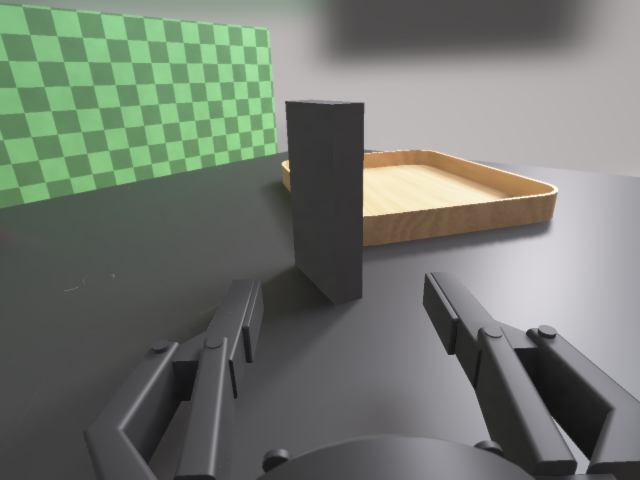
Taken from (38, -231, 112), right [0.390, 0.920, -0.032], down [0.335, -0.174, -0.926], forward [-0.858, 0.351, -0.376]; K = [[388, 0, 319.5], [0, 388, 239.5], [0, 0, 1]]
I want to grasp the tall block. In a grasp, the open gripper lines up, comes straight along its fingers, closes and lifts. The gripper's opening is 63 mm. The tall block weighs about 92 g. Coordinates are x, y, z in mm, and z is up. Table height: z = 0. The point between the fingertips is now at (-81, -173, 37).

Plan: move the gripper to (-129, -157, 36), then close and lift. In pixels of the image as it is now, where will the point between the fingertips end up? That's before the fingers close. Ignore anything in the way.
(331, 243)

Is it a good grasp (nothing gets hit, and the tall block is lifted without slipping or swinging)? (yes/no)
no
